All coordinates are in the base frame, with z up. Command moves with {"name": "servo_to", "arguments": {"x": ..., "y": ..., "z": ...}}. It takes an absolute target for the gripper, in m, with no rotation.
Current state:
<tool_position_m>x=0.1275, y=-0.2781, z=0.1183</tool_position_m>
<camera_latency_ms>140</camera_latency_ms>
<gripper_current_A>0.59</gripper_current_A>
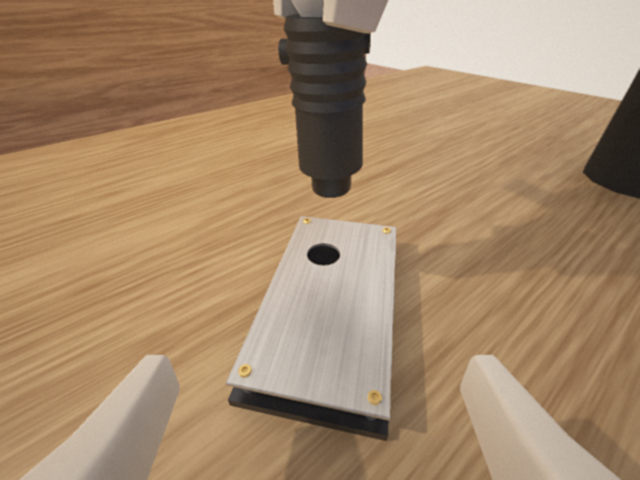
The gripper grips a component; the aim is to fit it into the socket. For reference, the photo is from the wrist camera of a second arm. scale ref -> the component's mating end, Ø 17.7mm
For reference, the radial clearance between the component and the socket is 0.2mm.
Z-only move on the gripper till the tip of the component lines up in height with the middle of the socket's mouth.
{"name": "servo_to", "arguments": {"x": 0.1275, "y": -0.2781, "z": 0.0779}}
